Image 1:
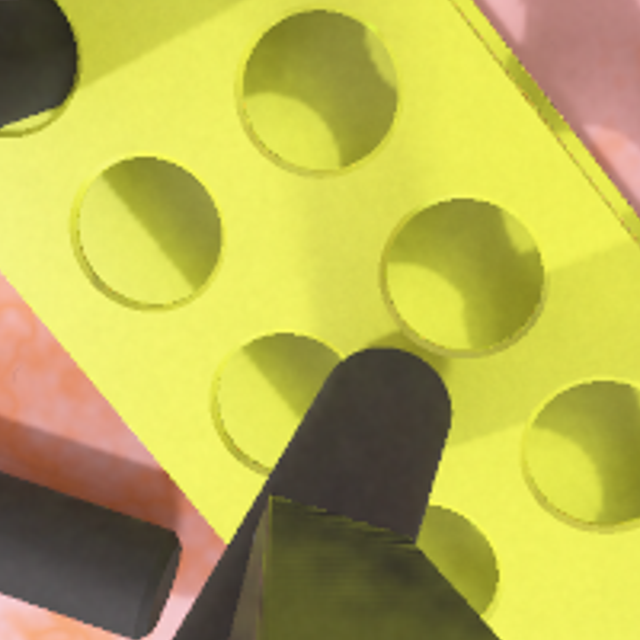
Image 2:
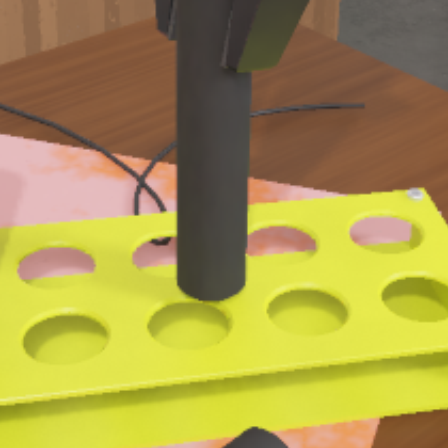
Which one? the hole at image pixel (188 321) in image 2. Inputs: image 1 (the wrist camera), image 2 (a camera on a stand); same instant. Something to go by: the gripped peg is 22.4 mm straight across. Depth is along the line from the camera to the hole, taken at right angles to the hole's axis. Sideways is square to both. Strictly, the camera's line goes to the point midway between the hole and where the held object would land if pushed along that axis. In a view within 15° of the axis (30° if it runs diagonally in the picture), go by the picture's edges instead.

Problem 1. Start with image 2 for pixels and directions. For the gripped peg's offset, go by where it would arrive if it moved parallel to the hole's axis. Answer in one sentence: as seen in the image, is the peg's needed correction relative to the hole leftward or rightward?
Its needed correction is leftward.

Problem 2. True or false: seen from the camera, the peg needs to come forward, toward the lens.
True

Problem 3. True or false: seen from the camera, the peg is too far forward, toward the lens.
False
